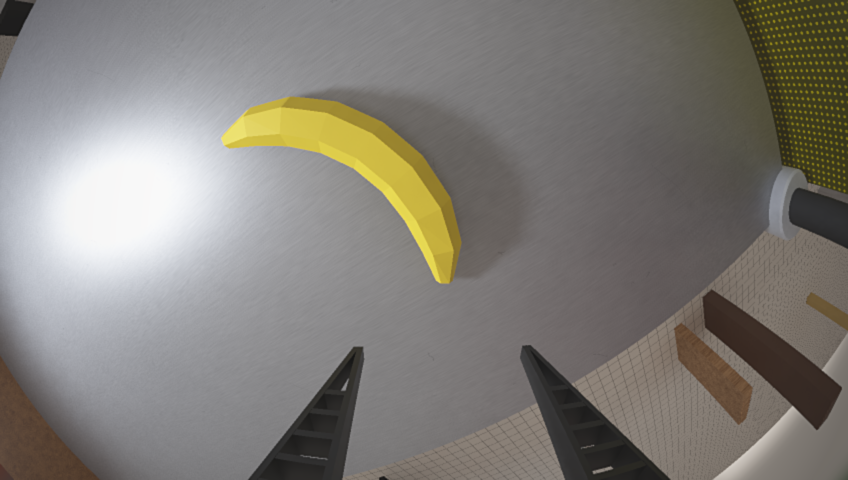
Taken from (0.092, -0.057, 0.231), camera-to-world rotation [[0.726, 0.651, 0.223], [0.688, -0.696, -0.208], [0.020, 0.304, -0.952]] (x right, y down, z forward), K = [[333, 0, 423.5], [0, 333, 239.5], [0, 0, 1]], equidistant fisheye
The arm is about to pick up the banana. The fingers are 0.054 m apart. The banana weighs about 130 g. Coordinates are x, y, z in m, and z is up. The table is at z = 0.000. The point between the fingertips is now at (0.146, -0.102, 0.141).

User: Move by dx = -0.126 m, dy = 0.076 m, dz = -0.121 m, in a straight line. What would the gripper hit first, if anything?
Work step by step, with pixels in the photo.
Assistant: Path of the gripper's tip: (443, 354) to (369, 28)
Height above the table: 0.141 m to 0.020 m
Nothing is in the way.
Answer: Nothing
